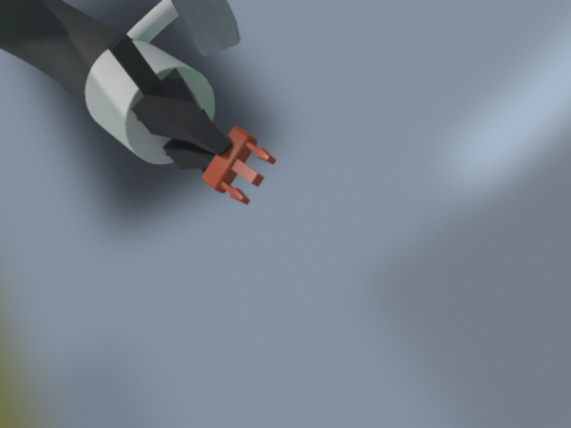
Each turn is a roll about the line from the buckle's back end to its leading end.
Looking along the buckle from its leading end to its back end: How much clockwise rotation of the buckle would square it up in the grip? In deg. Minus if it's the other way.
19

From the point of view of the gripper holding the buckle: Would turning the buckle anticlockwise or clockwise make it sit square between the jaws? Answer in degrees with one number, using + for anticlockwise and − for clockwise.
19

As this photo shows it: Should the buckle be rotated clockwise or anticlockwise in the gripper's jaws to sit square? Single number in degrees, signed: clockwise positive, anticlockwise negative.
19

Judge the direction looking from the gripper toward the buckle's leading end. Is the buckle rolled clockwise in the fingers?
Yes
